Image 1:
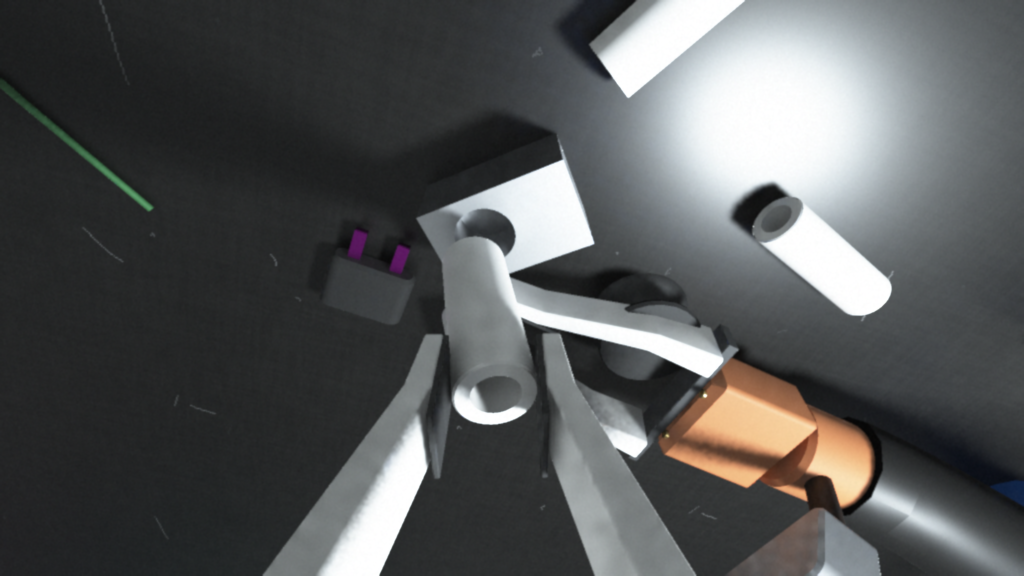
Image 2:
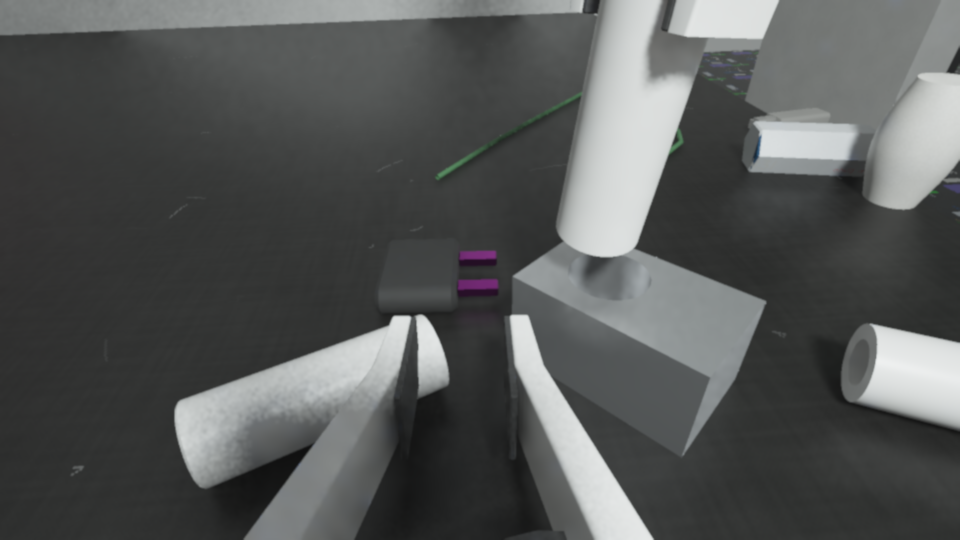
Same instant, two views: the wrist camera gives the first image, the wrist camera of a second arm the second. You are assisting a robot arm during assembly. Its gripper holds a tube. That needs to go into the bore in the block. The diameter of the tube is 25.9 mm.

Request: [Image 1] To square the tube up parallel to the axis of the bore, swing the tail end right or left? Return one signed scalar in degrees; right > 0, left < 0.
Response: -8

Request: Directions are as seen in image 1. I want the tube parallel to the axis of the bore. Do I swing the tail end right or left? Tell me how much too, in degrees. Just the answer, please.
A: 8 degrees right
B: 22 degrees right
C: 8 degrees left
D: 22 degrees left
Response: C

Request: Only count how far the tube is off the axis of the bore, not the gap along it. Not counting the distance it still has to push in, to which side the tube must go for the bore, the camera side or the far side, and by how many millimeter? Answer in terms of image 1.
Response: To the camera side, 4.6 mm.

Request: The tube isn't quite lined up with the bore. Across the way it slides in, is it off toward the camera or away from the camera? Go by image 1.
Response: away

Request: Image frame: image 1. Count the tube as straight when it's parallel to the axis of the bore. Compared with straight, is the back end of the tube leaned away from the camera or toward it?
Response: Toward the camera
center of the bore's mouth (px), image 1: x=485, y=236
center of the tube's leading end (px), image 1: x=473, y=264
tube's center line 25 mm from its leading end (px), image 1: x=479, y=298
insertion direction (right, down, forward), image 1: [0.00, -0.57, 0.82]
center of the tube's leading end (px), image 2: x=596, y=229
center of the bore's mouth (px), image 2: x=609, y=274
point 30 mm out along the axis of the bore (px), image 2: x=621, y=193
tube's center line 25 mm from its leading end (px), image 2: x=615, y=160
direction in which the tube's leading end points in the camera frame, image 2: [-0.05, 0.73, 0.68]
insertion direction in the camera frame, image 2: [0.02, 0.81, 0.58]
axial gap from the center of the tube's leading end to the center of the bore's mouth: 16.3 mm
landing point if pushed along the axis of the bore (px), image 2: x=591, y=271
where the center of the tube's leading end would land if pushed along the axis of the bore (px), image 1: x=475, y=244
